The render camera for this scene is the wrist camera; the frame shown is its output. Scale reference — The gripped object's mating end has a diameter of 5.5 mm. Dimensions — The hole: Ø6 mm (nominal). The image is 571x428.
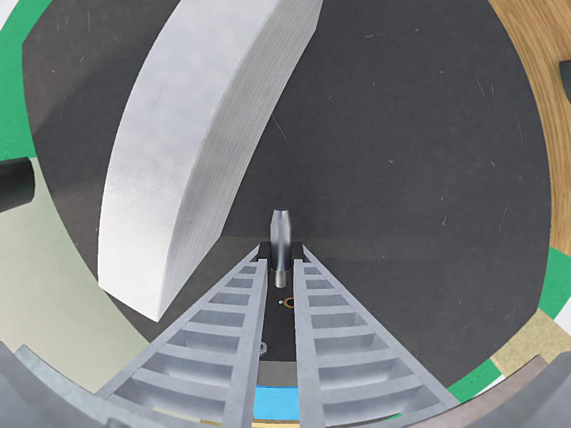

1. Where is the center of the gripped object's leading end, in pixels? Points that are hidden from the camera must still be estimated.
[280, 285]
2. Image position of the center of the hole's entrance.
[292, 302]
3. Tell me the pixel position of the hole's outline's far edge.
[292, 299]
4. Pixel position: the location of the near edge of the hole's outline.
[292, 306]
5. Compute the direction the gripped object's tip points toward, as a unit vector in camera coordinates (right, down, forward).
[-0.01, 0.97, 0.26]
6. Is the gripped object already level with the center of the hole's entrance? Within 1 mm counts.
No
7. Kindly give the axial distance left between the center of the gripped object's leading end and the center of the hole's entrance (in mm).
10 mm
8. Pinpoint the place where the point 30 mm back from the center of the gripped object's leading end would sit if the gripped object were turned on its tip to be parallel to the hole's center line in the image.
[281, 227]
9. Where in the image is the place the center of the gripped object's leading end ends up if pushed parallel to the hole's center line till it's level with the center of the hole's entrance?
[280, 302]
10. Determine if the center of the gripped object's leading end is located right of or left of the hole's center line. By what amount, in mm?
Left, 6 mm
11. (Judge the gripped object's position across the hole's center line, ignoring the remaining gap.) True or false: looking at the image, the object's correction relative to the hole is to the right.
True
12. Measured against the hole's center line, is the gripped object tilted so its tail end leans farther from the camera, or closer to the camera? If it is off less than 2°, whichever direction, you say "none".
none
